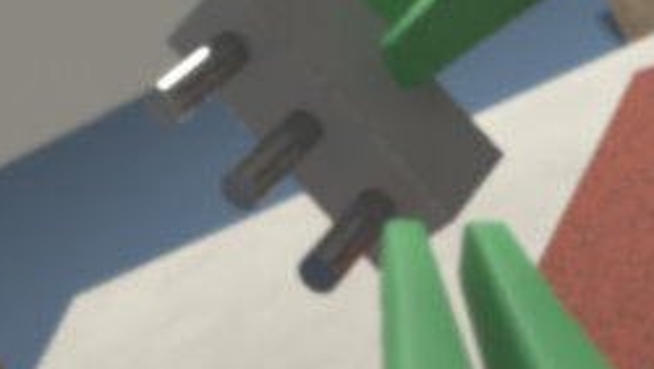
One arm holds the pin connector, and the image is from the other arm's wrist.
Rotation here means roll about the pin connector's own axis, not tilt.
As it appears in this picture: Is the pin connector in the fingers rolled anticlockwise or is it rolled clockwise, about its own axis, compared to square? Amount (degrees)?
19° anticlockwise
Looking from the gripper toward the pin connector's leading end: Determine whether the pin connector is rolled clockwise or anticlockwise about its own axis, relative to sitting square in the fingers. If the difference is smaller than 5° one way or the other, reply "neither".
Clockwise
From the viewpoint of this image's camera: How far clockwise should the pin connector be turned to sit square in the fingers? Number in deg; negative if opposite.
19
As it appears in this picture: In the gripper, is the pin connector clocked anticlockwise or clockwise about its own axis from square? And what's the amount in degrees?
19° anticlockwise
